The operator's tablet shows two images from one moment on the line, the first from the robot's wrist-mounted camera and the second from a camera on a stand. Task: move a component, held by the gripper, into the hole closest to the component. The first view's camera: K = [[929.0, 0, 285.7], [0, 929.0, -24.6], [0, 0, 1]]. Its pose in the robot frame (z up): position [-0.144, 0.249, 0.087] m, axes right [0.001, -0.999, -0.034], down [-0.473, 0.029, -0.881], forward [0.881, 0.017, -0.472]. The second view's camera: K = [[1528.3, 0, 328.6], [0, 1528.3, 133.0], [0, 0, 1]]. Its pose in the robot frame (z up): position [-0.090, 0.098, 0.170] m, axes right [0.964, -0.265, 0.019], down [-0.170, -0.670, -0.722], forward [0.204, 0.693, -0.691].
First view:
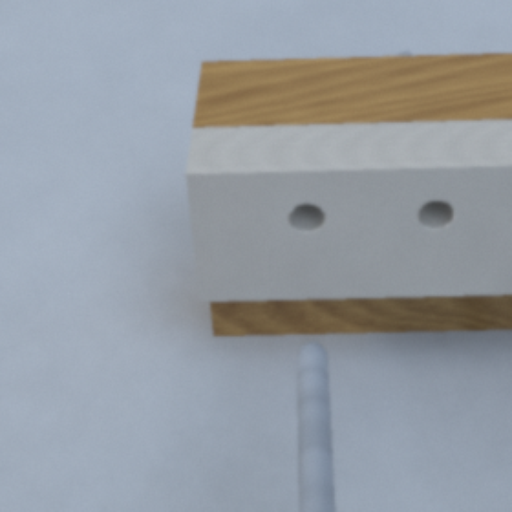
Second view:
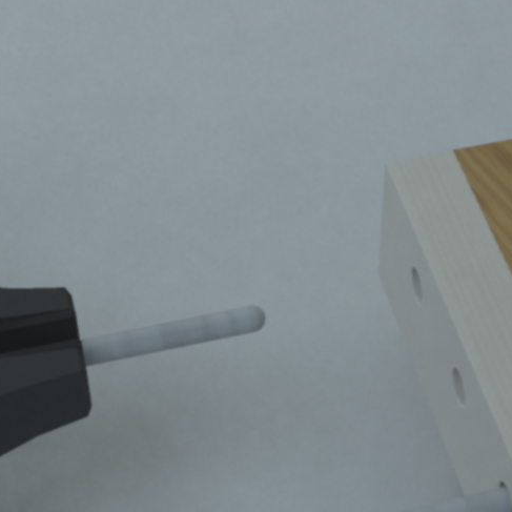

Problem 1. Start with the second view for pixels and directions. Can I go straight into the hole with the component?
Yes. It's lined up and straight, so guide it straight in.
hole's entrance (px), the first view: (306, 218)
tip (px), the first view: (311, 345)
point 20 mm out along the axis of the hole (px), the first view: (309, 316)
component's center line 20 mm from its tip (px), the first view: (316, 483)
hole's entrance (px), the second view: (416, 285)
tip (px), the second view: (265, 316)
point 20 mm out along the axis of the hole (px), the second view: (296, 309)
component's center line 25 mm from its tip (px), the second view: (108, 347)
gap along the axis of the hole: 25 mm
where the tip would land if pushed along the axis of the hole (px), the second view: (416, 286)
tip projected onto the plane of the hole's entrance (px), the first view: (308, 218)
